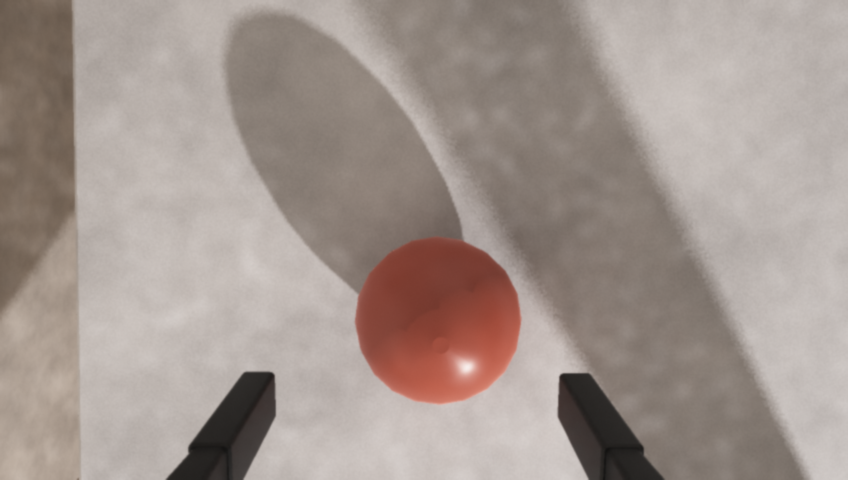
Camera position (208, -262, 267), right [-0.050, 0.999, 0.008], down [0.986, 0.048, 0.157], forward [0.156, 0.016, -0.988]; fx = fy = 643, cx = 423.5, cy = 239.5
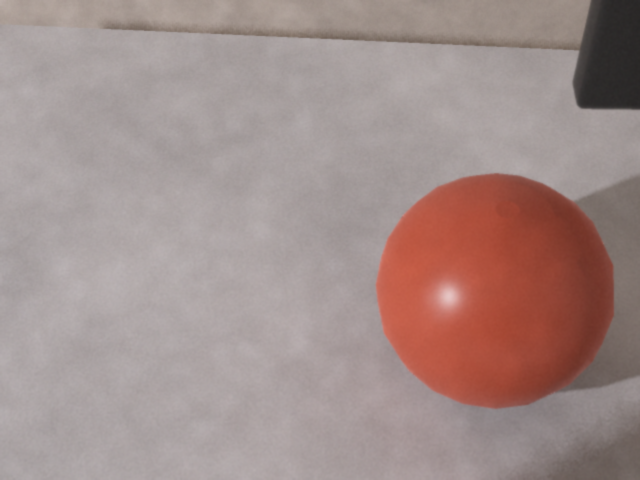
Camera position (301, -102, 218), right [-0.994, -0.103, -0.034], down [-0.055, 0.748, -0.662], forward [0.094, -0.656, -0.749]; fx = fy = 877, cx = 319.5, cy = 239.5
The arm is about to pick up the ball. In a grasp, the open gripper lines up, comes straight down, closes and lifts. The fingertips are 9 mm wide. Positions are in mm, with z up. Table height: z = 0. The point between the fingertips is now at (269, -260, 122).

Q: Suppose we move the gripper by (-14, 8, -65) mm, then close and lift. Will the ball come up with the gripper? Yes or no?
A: No
